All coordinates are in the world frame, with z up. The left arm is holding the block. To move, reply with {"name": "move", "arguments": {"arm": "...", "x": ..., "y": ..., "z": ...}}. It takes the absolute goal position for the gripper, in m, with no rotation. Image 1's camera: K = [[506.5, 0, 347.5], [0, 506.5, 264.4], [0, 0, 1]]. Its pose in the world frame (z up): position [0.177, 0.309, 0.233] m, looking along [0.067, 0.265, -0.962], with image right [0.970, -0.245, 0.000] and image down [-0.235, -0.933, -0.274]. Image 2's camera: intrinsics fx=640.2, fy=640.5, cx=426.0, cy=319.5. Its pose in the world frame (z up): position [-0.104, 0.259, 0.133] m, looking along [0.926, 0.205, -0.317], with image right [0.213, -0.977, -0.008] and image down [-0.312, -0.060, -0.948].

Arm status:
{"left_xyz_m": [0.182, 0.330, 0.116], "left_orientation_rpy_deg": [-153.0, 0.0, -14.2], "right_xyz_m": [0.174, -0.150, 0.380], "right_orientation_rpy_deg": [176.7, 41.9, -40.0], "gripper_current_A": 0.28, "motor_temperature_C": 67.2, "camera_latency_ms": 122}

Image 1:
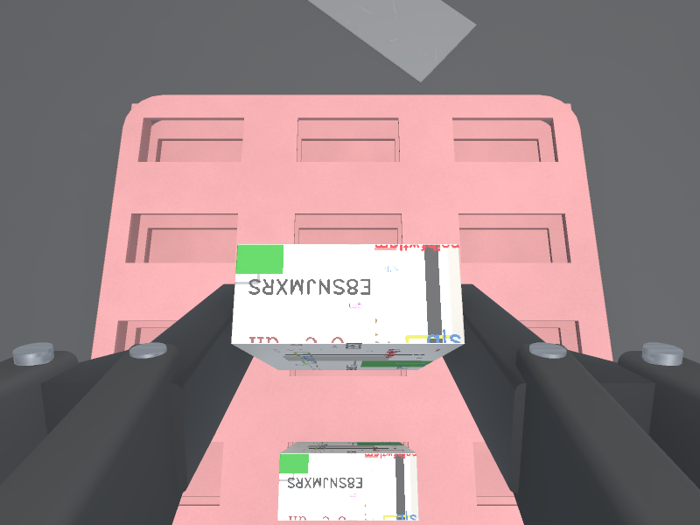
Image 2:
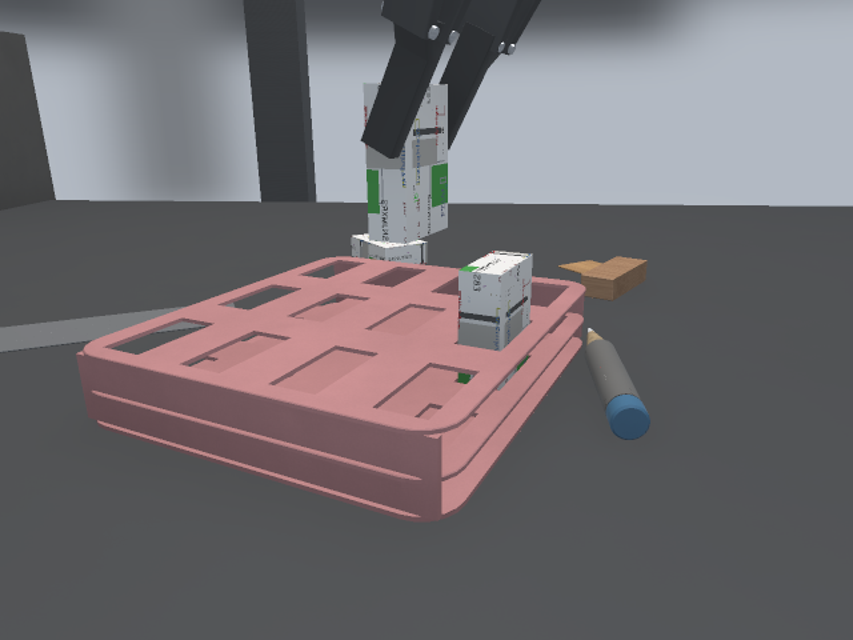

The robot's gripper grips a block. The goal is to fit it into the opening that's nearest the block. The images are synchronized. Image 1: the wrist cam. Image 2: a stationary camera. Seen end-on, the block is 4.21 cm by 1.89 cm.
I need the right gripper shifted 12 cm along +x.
{"name": "move", "arguments": {"arm": "right", "x": 0.294, "y": -0.150, "z": 0.380}}
